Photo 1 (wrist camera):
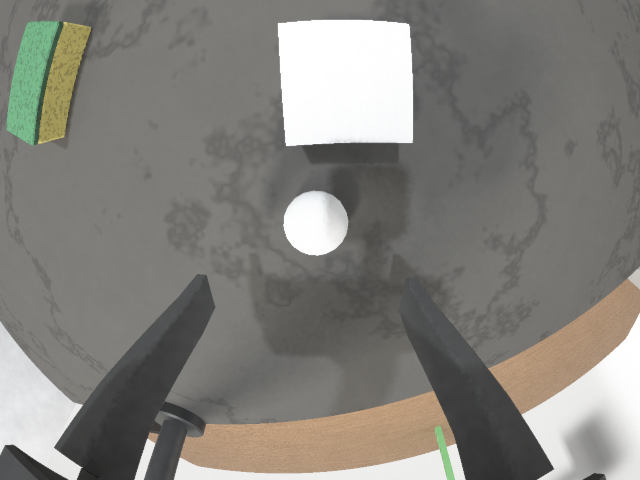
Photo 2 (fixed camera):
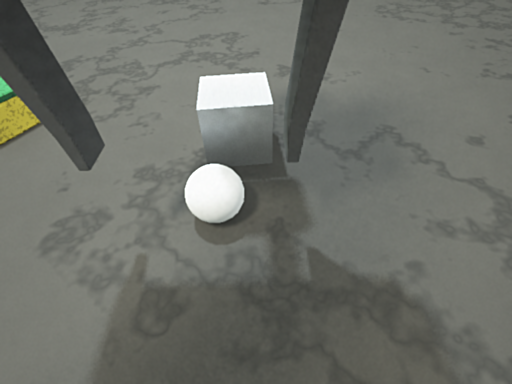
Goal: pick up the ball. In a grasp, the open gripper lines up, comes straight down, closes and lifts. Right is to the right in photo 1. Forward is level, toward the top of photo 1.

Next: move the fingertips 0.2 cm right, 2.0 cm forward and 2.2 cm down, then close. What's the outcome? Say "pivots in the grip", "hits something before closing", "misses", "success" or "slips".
misses
